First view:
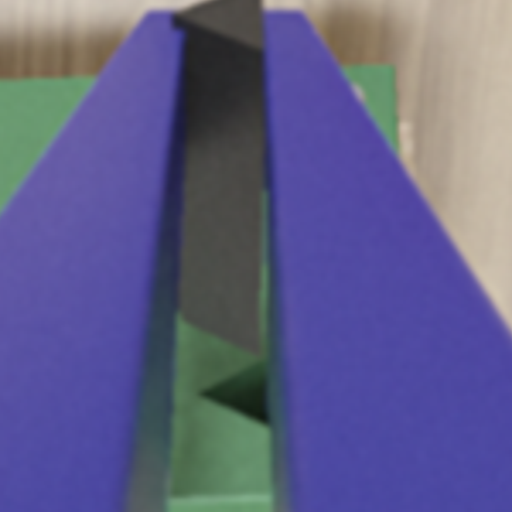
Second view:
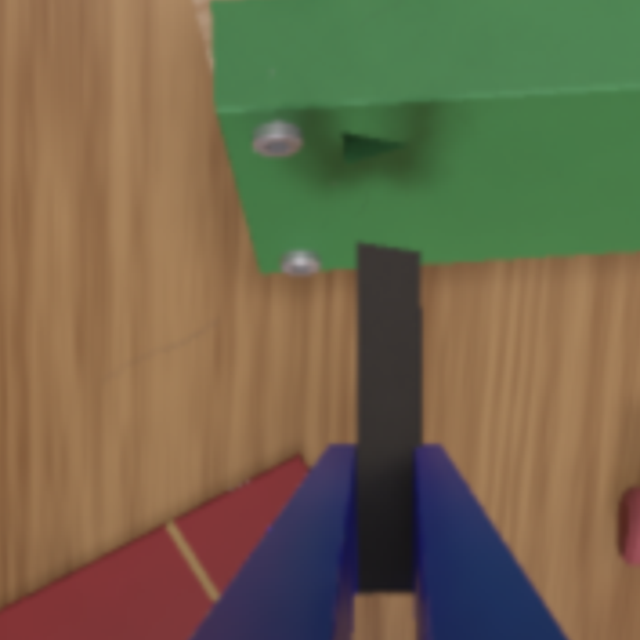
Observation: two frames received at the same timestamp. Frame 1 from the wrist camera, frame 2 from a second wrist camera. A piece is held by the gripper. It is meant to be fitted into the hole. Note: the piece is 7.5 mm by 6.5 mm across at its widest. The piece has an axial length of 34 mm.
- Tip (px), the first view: (233, 321)
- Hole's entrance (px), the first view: (249, 392)
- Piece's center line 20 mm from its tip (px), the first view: (233, 152)
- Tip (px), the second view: (378, 251)
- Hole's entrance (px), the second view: (366, 147)
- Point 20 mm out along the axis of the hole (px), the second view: (377, 337)
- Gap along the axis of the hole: 0.011 m
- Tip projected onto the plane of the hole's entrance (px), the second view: (372, 147)
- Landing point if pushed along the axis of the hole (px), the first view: (242, 393)
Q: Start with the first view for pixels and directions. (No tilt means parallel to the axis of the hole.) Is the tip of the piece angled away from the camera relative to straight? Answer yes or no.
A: no
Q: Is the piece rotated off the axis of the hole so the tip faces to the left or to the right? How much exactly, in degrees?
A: Left, 4°
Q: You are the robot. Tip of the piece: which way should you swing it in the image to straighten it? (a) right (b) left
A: a
